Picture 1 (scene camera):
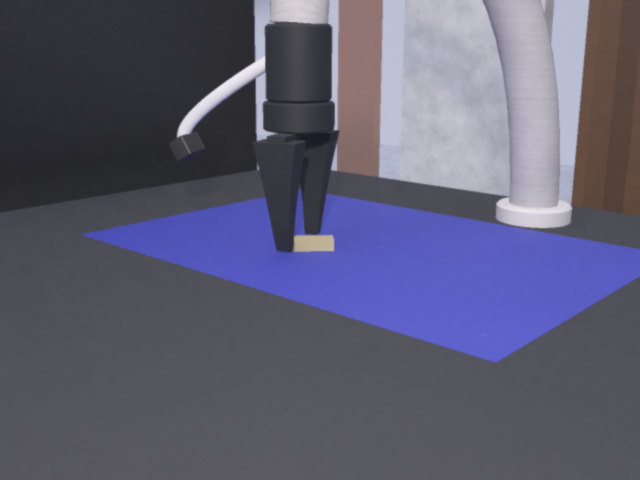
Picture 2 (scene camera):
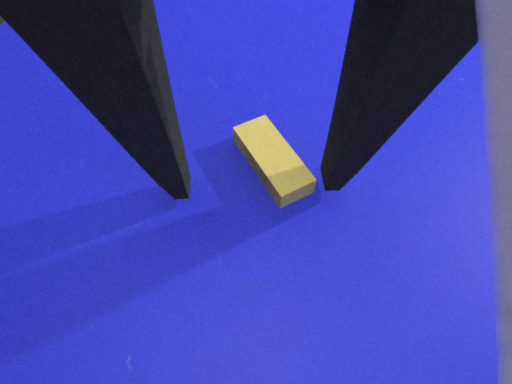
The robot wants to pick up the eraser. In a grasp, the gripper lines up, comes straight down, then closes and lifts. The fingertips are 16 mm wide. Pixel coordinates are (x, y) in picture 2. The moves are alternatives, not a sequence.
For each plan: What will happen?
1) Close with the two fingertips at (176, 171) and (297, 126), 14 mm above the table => The fingers miss it, and close on air.
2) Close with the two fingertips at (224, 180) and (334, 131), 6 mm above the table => It's held firmly, and lifts cleanly.
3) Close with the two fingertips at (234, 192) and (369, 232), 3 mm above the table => A finger catches its edge, and pushes it aside.
